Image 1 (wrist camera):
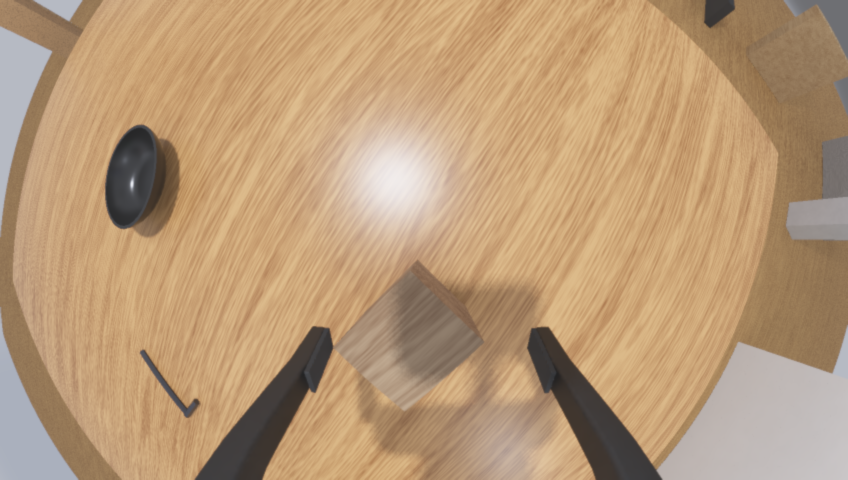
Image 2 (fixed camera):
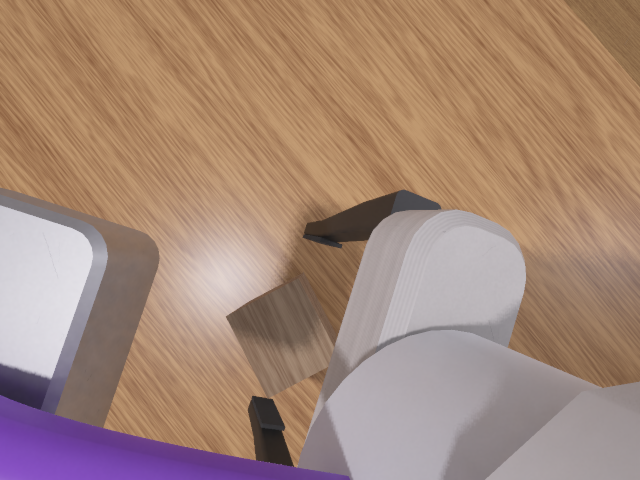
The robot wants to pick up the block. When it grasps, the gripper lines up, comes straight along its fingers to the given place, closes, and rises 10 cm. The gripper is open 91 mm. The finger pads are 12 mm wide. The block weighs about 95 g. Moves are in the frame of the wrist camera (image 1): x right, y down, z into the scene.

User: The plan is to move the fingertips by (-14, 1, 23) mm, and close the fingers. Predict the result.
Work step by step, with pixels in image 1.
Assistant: Open fingertips: (319, 324) and (489, 327)
Their height above the table: 42 mm
Way in: clear.
The fingers overlap it by 32 mm from their tips.
Width at the pads: 67 mm
Once gripped, the pads press on it head-on.
Weight: about 95 g
Center of mass: (411, 324)
The pads can hold that.
Answer: It's held firmly, and lifts cleanly.
